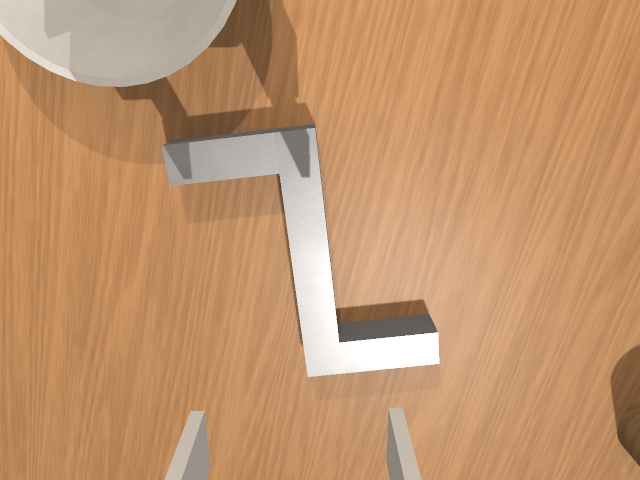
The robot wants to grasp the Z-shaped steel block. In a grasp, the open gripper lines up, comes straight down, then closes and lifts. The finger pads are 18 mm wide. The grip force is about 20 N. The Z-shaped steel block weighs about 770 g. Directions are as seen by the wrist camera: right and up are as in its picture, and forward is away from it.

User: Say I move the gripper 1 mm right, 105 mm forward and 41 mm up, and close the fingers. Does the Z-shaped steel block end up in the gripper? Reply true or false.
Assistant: false
